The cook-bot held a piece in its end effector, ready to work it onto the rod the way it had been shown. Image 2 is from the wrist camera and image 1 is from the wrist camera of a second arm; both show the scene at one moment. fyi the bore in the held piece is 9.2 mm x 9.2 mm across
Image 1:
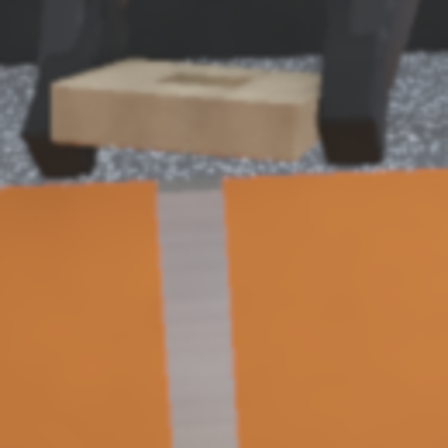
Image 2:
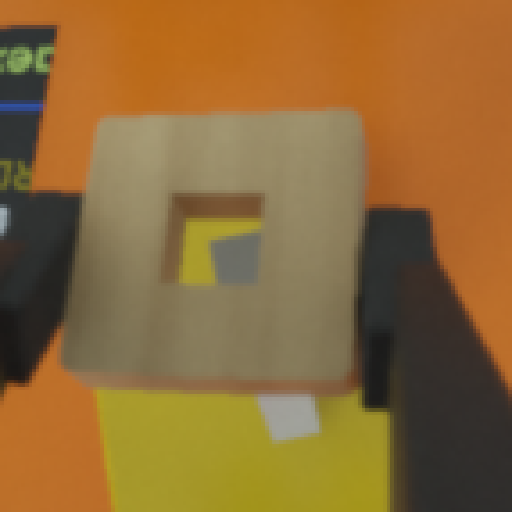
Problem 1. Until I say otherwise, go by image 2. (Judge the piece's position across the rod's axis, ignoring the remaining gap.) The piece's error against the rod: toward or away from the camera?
Toward
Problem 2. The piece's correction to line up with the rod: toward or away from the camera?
Away
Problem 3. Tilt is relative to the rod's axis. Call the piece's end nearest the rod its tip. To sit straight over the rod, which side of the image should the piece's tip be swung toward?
Left
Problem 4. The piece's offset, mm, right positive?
-2.1 mm
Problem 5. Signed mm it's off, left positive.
2.1 mm
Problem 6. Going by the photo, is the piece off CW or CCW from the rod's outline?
It's off 16° CW.
